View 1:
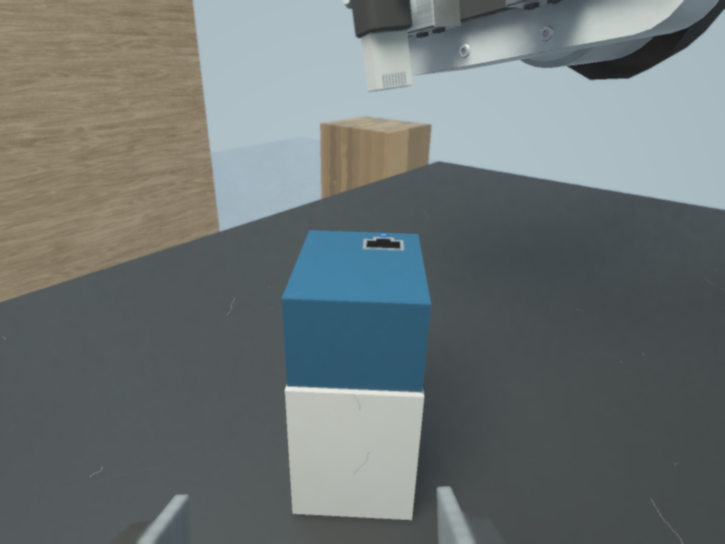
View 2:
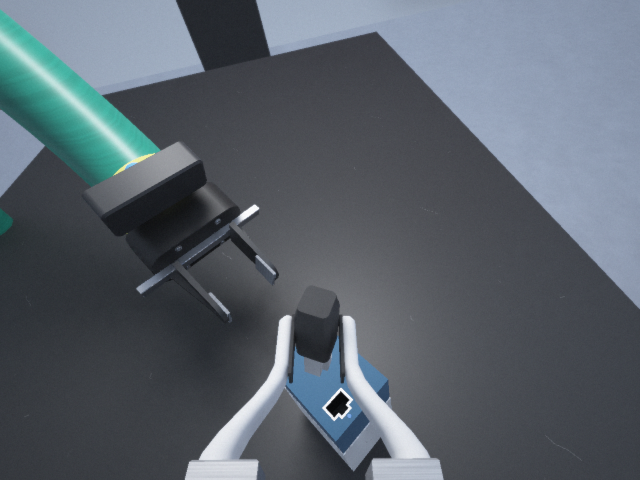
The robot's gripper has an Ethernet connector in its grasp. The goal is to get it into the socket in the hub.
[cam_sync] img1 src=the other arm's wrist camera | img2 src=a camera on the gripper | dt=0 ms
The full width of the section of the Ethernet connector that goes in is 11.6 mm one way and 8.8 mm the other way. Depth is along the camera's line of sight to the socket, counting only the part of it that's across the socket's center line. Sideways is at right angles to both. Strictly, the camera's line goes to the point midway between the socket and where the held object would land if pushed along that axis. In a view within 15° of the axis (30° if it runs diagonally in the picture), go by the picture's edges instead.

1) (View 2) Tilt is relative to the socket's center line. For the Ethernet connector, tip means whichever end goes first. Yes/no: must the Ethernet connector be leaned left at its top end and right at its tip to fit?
yes
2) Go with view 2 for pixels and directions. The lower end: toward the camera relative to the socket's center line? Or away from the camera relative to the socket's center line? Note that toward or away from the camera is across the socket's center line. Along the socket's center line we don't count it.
Away
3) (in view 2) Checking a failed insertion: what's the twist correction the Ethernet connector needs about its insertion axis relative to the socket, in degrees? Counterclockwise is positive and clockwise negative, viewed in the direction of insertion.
-27.0°
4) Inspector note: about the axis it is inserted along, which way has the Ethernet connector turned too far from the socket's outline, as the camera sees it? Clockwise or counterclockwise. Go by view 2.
counterclockwise
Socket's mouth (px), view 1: [383, 244]
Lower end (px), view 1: [390, 88]
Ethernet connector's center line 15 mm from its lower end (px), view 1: [383, 33]
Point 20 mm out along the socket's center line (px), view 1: [385, 188]
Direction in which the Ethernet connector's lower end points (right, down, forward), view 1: [0.14, 0.93, 0.34]
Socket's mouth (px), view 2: [337, 403]
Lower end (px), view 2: [317, 361]
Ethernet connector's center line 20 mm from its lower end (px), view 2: [317, 337]
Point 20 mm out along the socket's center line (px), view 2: [332, 391]
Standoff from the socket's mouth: 50.9 mm
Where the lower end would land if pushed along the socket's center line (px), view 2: [334, 400]
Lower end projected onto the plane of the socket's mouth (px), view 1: [383, 247]
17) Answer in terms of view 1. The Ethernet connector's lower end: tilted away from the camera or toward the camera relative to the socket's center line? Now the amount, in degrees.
Toward, 5.0 deg
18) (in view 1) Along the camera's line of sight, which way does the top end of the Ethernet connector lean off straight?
Away from the camera
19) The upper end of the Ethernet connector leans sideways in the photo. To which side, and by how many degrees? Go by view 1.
Left, 9.6°
